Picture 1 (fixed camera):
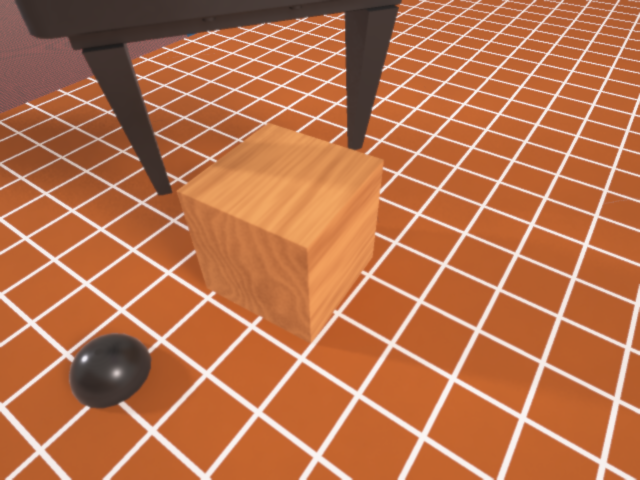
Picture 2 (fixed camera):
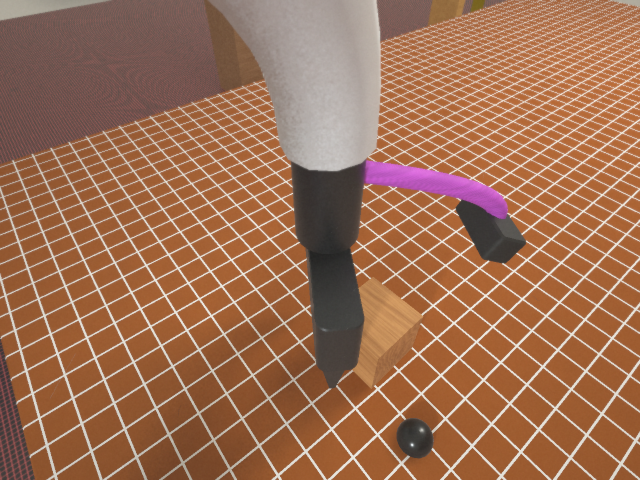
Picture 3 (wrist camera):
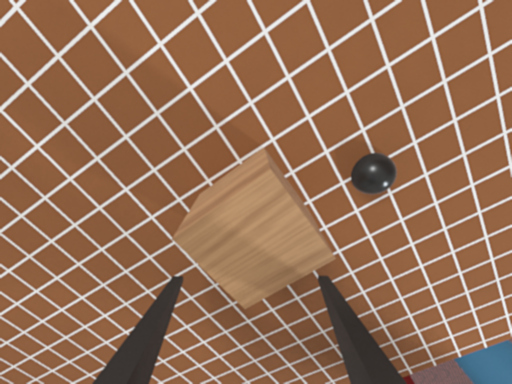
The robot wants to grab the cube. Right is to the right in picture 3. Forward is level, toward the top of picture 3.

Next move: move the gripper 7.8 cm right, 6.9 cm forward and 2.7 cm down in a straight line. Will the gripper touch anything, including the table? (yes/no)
yes
